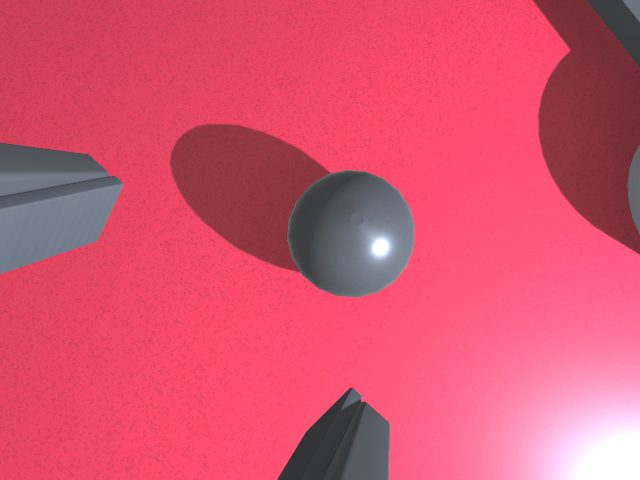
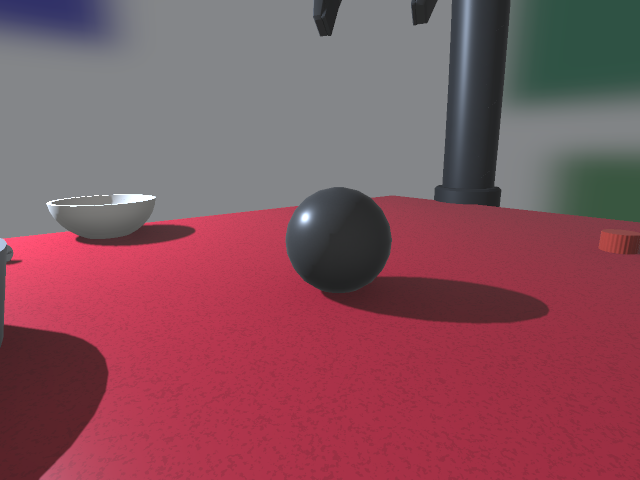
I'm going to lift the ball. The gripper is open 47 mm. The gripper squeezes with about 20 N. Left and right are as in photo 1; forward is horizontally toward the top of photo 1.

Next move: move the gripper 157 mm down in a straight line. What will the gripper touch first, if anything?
The table
